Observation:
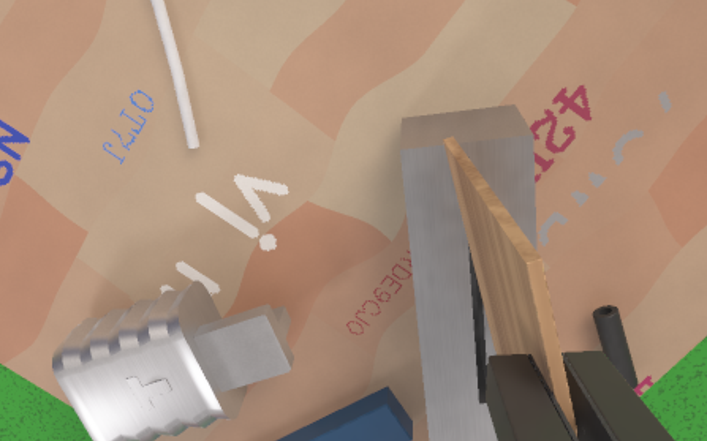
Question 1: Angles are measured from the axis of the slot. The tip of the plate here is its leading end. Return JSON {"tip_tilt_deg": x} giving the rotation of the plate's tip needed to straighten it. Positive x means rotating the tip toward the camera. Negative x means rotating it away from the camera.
{"tip_tilt_deg": -2}
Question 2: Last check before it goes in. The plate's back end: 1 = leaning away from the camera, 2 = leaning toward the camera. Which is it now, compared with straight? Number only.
1
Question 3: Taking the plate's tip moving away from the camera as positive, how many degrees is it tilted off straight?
-2°
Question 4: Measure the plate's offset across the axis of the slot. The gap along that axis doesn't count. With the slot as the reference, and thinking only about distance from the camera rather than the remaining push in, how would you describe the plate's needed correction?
Further from the camera
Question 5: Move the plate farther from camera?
Yes
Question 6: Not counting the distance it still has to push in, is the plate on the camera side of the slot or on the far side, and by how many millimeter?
On the camera side, 20.9 mm.
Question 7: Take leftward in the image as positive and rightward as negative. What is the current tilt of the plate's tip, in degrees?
7°
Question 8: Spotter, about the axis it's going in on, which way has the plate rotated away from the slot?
Counterclockwise
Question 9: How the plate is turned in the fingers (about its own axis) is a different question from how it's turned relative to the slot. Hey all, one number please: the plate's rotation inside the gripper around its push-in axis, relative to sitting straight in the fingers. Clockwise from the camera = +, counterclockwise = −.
-15°
